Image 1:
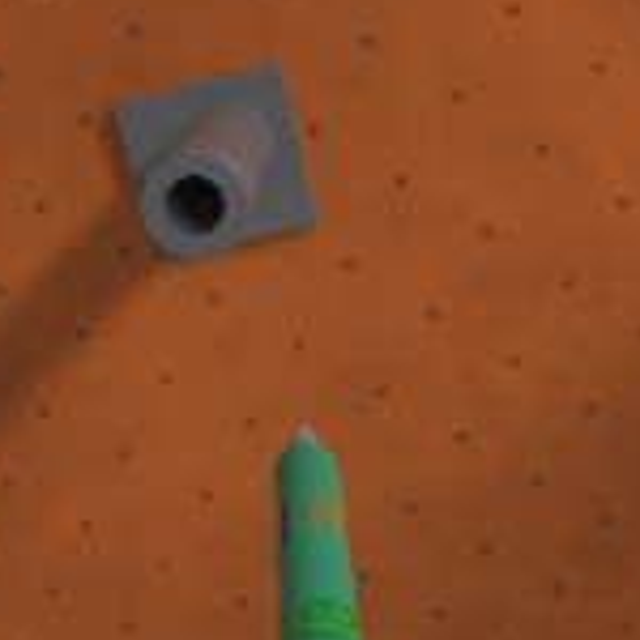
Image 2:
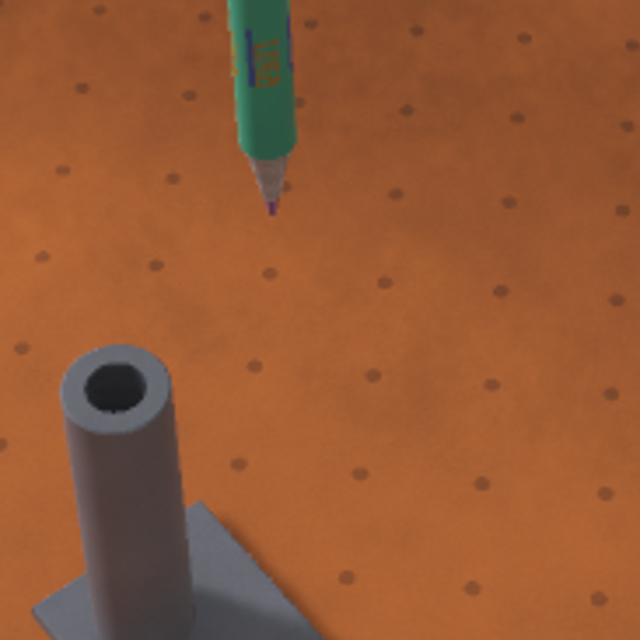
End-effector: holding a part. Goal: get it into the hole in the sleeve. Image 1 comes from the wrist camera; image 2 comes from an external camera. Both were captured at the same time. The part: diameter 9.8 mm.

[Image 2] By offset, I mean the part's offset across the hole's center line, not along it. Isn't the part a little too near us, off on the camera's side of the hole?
No
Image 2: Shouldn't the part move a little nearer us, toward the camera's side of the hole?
Yes
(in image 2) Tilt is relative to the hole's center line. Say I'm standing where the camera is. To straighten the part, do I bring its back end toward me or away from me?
Toward
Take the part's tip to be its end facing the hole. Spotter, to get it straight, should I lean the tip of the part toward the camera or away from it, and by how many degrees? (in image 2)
Away from the camera, 3°
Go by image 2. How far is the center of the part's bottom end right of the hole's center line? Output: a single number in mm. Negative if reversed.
29
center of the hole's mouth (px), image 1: [194, 205]
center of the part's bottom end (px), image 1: [301, 423]
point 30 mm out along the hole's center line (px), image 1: [169, 249]
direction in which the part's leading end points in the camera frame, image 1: [-0.09, -0.50, 0.86]
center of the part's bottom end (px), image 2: [272, 214]
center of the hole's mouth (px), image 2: [115, 387]
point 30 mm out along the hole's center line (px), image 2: [101, 274]
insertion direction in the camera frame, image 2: [0.02, 0.69, 0.72]
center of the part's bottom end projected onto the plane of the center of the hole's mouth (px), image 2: [274, 240]
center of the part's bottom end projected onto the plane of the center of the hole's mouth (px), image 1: [302, 408]
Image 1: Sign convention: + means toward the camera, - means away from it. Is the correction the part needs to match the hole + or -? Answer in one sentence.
The correction is +.
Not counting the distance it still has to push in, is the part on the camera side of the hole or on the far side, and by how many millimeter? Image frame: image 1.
On the far side, 31 mm.
